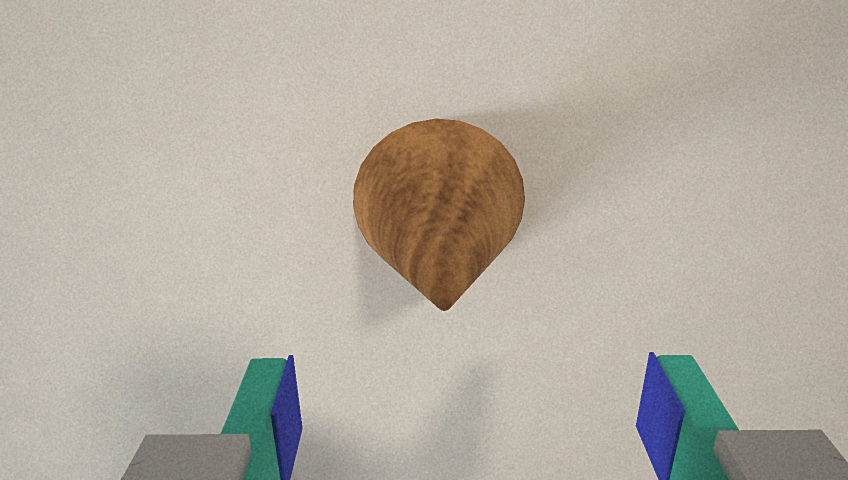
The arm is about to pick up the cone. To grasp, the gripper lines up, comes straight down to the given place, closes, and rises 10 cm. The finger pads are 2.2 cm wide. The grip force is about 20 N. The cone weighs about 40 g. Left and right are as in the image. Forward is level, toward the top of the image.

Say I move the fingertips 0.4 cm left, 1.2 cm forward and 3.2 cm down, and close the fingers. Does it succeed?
Yes
